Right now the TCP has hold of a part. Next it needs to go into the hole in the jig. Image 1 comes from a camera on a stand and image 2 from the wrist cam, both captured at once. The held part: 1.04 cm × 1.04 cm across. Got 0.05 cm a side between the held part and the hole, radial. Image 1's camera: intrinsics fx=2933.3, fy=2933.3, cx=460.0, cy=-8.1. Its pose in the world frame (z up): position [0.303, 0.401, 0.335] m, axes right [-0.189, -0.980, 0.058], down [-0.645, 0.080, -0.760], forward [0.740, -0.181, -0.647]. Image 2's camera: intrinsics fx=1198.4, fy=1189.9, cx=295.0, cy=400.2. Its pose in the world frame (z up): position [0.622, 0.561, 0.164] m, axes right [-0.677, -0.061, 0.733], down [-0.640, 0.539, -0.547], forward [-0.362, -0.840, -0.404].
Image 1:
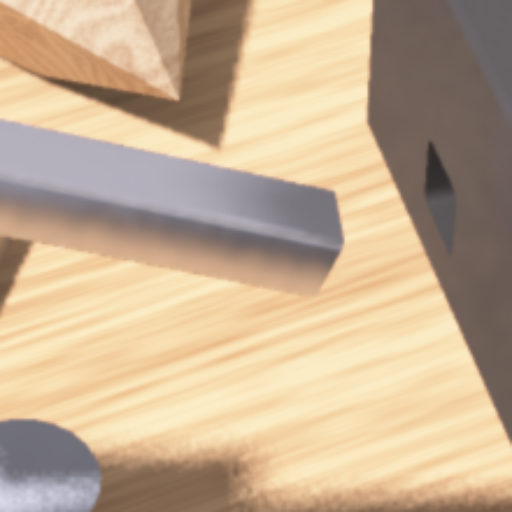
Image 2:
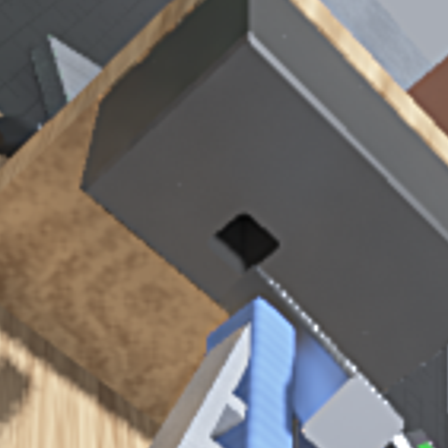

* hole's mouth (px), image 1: (440, 197)
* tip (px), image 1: (323, 244)
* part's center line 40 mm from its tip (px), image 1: (16, 180)
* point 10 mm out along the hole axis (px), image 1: (365, 212)
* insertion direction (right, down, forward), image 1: [0.95, -0.16, 0.28]
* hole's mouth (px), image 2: (243, 244)
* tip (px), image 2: (254, 300)
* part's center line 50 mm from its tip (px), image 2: (305, 365)
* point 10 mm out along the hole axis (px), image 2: (243, 270)
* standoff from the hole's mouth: 16 mm
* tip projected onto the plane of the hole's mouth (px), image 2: (254, 256)
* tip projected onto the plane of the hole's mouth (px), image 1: (449, 219)

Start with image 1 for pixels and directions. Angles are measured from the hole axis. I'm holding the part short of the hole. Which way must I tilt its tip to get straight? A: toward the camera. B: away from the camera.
A

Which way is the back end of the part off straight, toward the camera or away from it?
Toward the camera, by 10°.

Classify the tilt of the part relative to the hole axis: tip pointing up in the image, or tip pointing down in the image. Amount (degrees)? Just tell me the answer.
down, 21°

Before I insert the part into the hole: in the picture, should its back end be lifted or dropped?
Dropped

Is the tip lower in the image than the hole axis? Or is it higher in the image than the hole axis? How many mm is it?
lower, 3 mm

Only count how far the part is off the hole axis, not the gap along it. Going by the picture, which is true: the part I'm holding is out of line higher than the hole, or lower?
lower

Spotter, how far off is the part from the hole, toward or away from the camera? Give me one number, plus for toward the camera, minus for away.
+2 mm

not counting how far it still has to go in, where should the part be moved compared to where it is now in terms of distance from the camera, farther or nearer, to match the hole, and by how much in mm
farther, 2 mm
